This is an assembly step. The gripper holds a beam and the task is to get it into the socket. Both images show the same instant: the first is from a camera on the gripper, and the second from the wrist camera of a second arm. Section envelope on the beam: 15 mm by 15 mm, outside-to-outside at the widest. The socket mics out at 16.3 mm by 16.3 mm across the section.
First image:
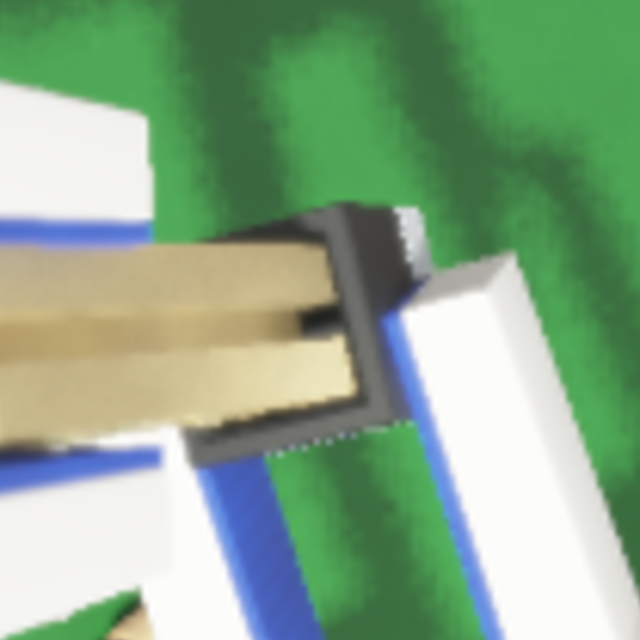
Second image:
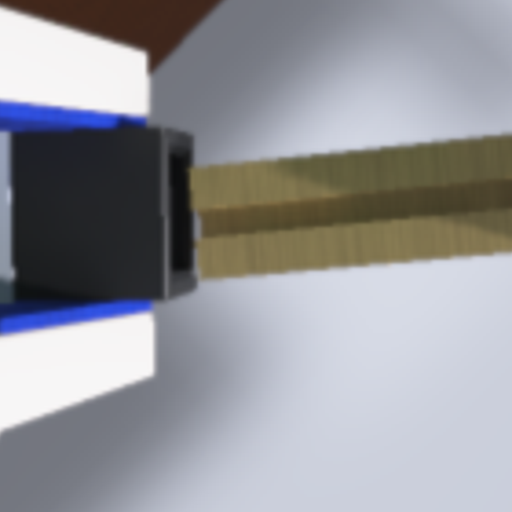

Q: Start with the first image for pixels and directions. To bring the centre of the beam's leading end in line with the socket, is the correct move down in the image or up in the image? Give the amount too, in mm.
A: 0.3 mm down

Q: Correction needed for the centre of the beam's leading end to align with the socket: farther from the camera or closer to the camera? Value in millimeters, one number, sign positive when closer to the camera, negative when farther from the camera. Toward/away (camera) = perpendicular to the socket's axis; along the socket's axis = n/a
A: -1.7

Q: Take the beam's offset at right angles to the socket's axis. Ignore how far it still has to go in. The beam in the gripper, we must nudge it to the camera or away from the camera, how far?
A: Away from the camera, 1.7 mm.

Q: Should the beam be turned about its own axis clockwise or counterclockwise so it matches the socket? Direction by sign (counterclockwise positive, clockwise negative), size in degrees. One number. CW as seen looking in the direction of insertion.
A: +2

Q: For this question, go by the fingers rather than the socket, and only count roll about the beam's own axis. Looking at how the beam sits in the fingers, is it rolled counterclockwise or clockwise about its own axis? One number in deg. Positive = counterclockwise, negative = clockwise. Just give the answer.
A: +8

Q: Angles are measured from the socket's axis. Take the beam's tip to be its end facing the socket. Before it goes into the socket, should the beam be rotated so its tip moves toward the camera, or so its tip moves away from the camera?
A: It should be rotated so its tip moves away from the camera.

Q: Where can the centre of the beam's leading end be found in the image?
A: [270, 335]

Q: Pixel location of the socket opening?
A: [262, 338]

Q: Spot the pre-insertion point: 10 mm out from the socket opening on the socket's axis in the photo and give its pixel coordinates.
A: [230, 341]

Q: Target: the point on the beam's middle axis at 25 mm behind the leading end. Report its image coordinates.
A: [164, 342]

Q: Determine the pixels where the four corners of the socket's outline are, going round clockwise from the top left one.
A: [170, 281], [318, 240], [357, 397], [207, 435]

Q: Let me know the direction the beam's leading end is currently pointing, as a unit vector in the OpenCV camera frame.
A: [0.45, -0.04, 0.89]

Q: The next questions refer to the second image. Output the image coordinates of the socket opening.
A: [181, 213]

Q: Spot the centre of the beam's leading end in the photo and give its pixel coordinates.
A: [202, 225]

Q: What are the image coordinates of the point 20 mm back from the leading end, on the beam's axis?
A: [350, 211]

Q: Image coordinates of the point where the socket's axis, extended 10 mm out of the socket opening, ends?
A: [254, 211]

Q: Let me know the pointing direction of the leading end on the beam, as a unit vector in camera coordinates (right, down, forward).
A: [-0.97, 0.10, 0.23]

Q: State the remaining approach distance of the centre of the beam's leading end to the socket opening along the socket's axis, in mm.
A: 2.9 mm

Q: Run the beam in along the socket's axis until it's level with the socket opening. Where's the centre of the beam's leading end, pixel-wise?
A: [182, 225]

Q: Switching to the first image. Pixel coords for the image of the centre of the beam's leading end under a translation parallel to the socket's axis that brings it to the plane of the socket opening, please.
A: [278, 334]
